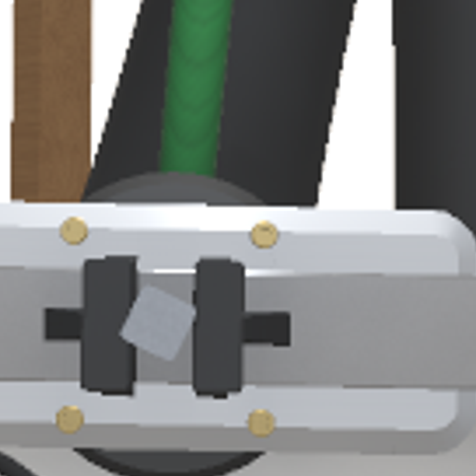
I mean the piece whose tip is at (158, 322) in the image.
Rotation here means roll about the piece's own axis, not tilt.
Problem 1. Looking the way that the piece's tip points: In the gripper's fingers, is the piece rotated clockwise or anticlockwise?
anticlockwise
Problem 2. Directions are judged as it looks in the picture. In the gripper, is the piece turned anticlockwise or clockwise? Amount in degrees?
24° clockwise
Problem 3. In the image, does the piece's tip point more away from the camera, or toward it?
toward
